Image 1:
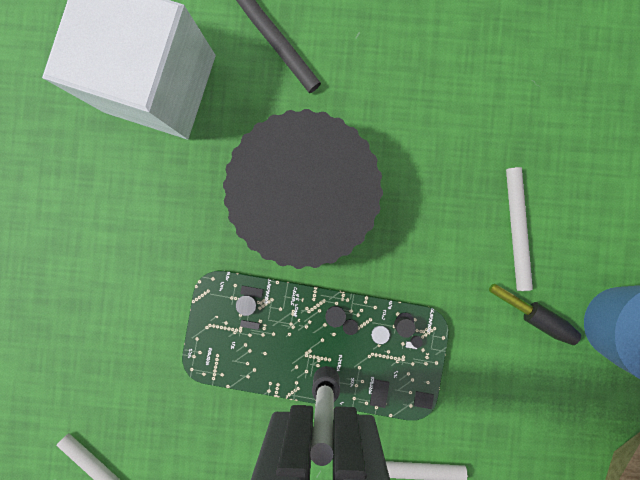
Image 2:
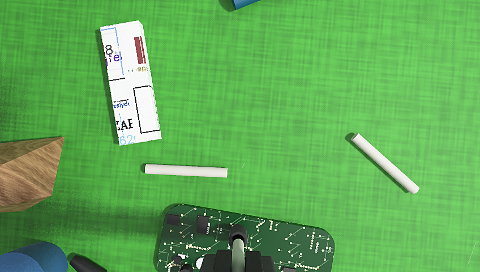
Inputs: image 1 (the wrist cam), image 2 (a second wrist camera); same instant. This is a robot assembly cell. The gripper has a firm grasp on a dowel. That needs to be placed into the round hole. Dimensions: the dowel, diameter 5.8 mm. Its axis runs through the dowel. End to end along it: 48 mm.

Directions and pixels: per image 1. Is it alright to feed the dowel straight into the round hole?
Yes. It's lined up and straight, so guide it straight in.
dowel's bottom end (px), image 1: (325, 393)
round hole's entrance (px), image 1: (326, 390)
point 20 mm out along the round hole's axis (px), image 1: (325, 410)
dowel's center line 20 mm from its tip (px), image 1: (323, 414)
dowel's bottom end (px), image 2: (238, 244)
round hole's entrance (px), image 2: (237, 240)
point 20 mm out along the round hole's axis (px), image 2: (237, 254)
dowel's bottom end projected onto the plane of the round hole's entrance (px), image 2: (238, 241)
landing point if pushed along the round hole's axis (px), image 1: (325, 390)
